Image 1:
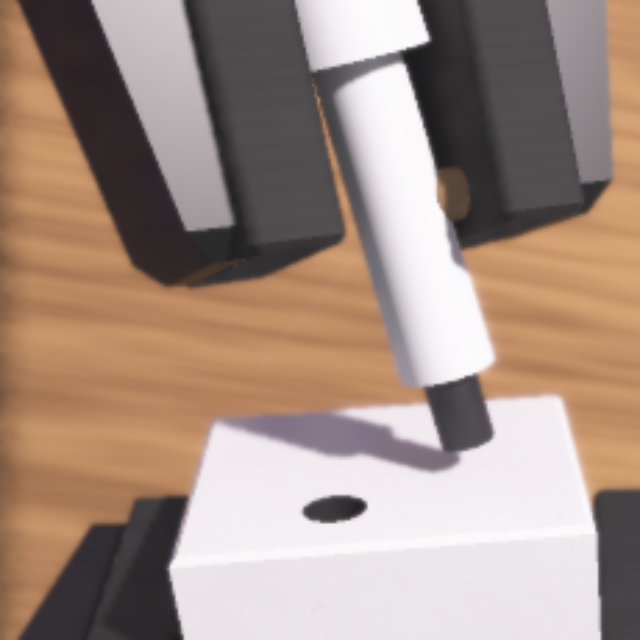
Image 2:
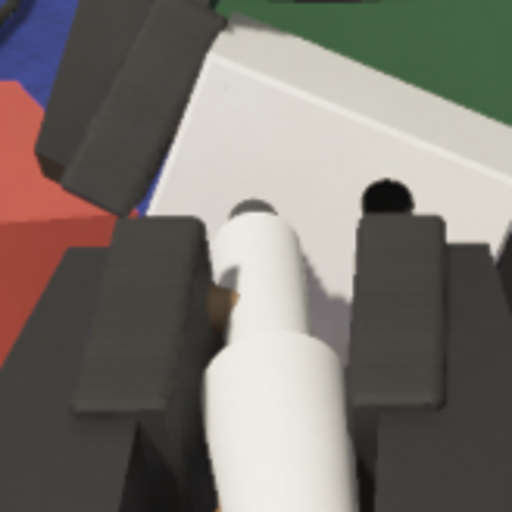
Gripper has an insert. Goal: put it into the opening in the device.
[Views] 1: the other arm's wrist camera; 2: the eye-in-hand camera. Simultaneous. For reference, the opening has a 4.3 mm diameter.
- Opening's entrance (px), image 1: (334, 508)
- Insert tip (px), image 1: (468, 442)
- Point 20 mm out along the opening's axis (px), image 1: (293, 216)
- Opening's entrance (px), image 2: (387, 204)
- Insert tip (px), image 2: (253, 219)
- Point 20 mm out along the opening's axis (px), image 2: (383, 283)
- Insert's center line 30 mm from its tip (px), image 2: (280, 424)
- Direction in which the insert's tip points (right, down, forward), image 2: [-0.26, -0.50, 0.82]
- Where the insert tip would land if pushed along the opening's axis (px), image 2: (255, 211)
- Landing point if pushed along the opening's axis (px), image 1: (471, 471)
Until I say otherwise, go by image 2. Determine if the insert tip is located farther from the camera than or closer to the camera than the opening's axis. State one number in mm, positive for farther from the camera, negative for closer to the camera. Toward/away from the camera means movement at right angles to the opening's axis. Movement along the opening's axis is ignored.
3
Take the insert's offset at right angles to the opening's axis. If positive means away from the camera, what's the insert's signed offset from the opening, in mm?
+3 mm
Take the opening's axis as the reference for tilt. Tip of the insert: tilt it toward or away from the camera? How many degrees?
Away, 8°
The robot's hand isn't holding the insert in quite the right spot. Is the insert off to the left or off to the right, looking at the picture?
It's off to the left.
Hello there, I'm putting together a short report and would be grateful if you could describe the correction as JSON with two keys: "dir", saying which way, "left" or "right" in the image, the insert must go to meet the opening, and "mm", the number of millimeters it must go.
{"dir": "right", "mm": 10}
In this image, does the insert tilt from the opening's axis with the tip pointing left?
Yes
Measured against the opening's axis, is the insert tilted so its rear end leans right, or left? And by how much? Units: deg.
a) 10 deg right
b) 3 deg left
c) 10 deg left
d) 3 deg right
a
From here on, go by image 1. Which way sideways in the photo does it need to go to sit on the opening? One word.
left
